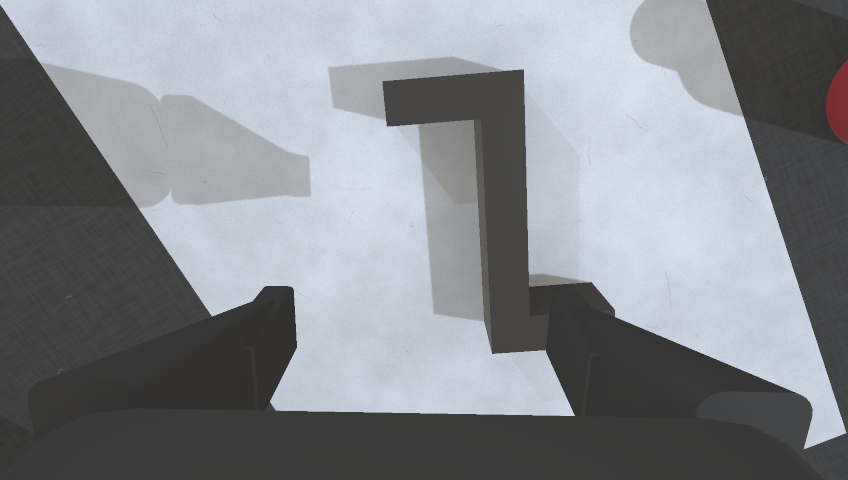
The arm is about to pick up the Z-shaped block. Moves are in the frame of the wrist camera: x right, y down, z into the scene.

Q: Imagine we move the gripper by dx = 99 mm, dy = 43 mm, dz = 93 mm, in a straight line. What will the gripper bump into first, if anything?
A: Nothing

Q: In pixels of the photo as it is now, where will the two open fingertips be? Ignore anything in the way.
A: [568, 382] and [718, 385]

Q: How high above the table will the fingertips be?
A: 41 mm

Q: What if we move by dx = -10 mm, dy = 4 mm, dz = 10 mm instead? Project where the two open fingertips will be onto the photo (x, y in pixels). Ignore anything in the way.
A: [268, 326] and [503, 330]

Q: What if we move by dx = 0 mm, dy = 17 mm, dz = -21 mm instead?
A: [273, 408] and [570, 413]
